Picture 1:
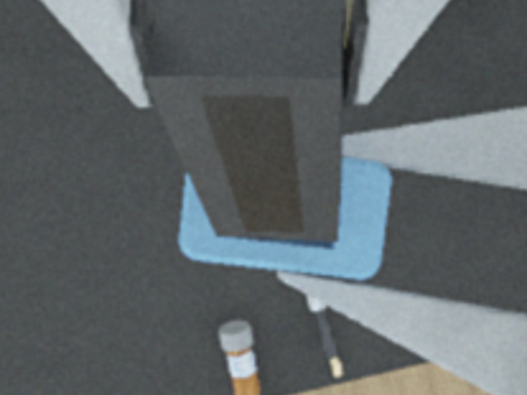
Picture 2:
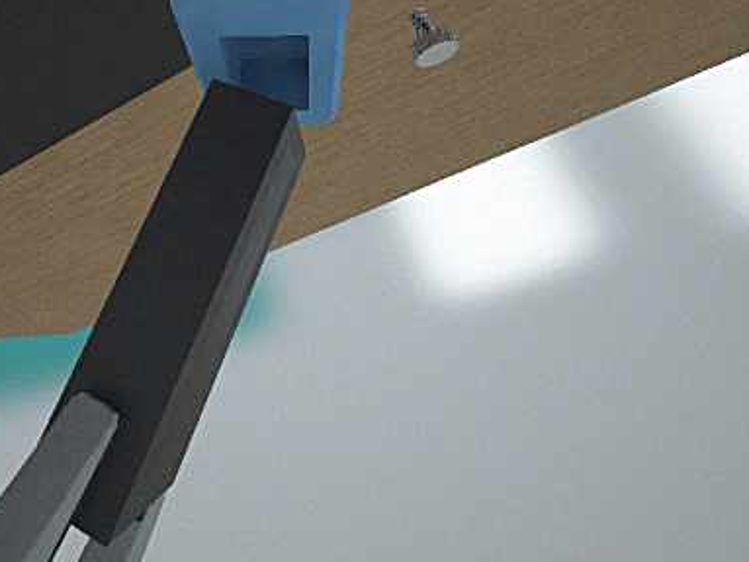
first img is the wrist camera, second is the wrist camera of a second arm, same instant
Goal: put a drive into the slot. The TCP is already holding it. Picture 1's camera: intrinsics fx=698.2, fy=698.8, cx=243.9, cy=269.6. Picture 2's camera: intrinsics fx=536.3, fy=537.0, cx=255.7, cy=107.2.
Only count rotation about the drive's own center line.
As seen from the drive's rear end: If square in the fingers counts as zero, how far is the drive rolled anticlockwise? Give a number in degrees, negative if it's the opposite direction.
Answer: -5

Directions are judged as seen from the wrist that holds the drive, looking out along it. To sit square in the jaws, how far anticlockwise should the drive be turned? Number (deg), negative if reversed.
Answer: 5

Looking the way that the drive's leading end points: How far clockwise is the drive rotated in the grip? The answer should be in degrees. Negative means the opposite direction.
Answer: 5
